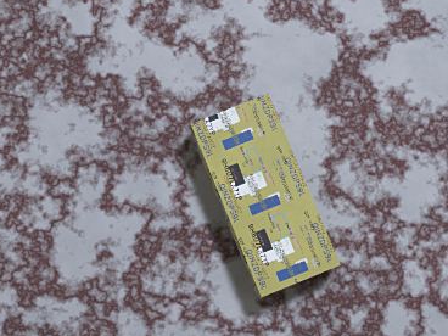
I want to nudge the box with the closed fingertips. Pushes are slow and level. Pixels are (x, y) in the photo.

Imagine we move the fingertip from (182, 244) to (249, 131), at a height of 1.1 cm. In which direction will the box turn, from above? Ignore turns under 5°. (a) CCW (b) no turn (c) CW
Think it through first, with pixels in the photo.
In the photo, it goes mostly up.
The center of mass is at (263, 196).
The push's line passes left of the center of mass.
Pushing up, left of the center of mass, turns it clockwise.
Answer: c
